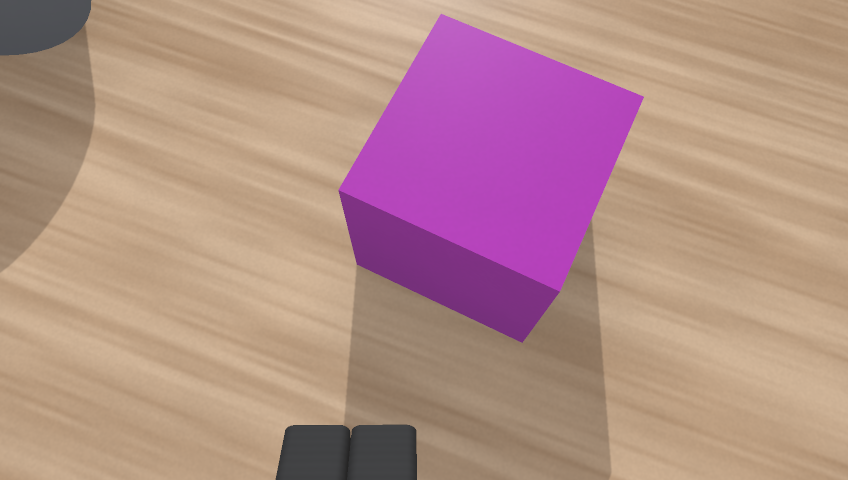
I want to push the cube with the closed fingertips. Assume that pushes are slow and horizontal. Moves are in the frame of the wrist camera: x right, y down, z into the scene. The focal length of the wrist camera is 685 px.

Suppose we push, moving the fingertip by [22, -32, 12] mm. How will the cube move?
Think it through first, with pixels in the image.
The push goes from [352, 446] to [480, 252].
In the image, it goes mostly up.
The center of mass is at [484, 189]. Projected to the push's height, it's at [487, 176].
The push's line passes right of the center of mass.
Pushing up, right of the center of mass, turns it counterclockwise.
Answer: It slides, and turns counterclockwise by about 15° (seen from above).
